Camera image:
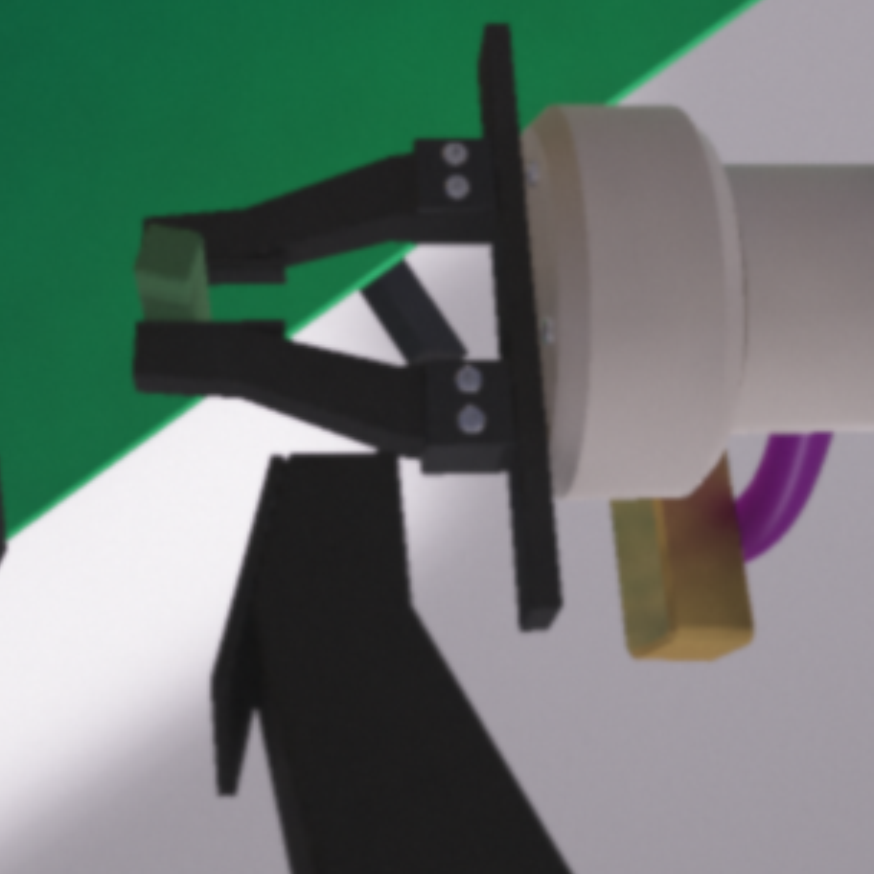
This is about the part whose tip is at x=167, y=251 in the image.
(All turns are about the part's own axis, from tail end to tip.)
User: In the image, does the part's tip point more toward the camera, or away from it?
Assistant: toward
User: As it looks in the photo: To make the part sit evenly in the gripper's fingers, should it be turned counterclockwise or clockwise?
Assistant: counterclockwise
